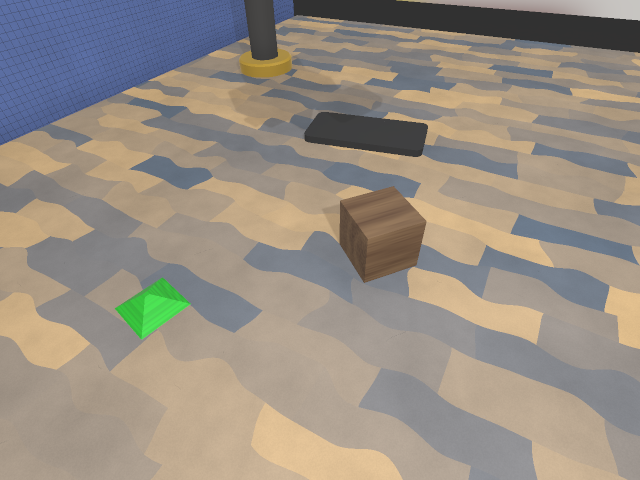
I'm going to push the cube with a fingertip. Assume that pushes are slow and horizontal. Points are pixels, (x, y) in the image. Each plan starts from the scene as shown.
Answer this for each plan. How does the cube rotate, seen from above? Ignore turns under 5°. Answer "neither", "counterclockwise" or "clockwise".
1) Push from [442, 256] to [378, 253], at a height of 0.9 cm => clockwise
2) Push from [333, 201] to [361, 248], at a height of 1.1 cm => counterclockwise
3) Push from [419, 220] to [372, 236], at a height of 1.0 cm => counterclockwise
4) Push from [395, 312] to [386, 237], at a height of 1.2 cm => counterclockwise
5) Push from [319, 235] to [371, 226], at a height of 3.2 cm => neither
